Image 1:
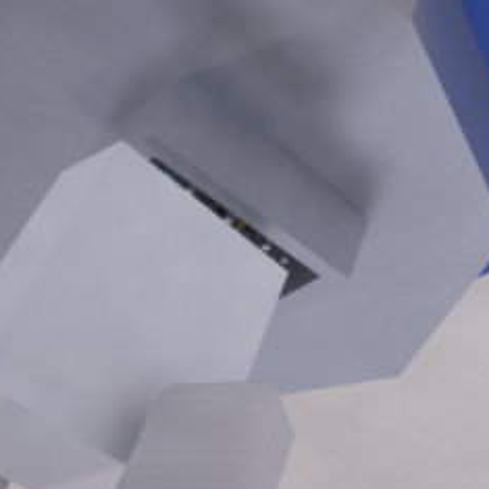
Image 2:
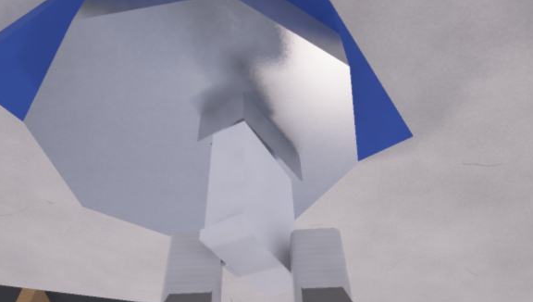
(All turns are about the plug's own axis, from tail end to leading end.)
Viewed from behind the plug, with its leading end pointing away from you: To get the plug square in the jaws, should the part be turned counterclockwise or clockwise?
clockwise
